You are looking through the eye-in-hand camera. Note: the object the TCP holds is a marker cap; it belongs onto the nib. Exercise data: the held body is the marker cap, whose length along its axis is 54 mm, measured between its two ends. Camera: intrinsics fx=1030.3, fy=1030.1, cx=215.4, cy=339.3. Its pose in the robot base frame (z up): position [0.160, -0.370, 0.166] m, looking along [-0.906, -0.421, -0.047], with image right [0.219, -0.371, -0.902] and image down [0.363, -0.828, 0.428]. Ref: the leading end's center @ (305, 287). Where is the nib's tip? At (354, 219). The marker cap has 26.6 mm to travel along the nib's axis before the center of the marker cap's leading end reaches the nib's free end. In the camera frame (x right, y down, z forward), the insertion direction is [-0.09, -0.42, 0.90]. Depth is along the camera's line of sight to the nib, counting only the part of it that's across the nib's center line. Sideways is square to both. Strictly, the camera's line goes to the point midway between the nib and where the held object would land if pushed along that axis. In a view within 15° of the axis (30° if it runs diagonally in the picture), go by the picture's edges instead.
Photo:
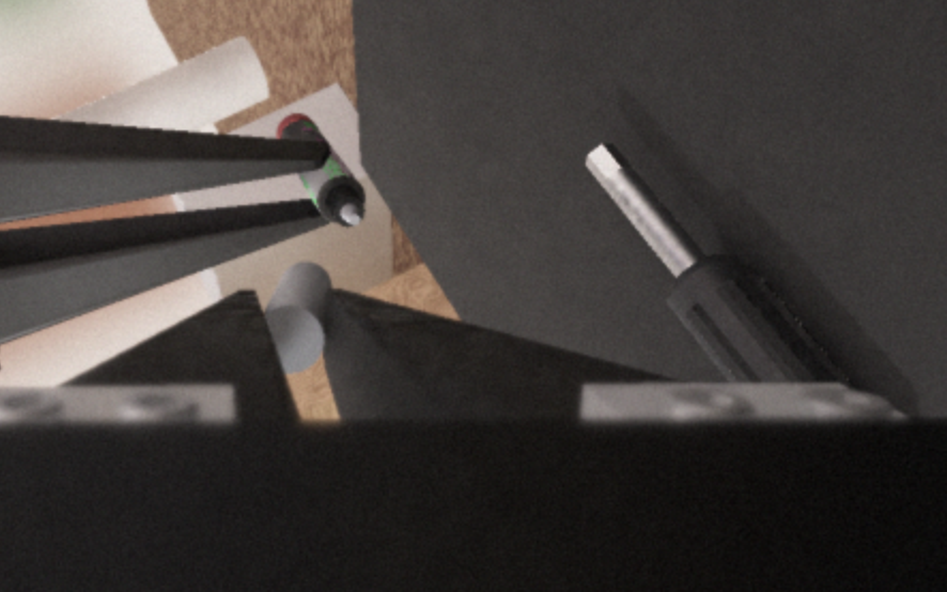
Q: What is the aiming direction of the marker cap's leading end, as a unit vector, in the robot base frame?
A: [-0.92, -0.29, -0.25]
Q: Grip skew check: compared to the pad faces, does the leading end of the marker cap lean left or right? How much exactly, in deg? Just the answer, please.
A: Right, 8 degrees
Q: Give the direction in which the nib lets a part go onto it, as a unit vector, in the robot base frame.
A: [-0.99, 0.00, -0.14]
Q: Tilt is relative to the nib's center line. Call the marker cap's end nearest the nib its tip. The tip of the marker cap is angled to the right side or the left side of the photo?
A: It is angled to the right side.
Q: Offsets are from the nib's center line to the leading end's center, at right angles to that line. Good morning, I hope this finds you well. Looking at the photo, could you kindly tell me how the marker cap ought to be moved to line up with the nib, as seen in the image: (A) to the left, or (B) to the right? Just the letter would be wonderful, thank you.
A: B
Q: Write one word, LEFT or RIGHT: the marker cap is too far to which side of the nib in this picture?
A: LEFT
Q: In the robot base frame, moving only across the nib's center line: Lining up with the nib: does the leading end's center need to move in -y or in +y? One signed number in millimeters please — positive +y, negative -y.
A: -0.7
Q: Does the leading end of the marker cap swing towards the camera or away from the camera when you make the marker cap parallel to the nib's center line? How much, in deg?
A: Towards, 18 degrees
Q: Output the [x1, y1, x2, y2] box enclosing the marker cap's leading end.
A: [279, 261, 332, 313]
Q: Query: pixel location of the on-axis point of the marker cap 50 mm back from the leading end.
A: (290, 334)
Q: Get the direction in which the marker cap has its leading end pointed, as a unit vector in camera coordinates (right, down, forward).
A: [0.13, -0.20, 0.97]
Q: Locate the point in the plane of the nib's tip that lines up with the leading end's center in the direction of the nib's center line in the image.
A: (286, 245)
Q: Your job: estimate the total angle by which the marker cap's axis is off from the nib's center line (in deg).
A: 18 degrees
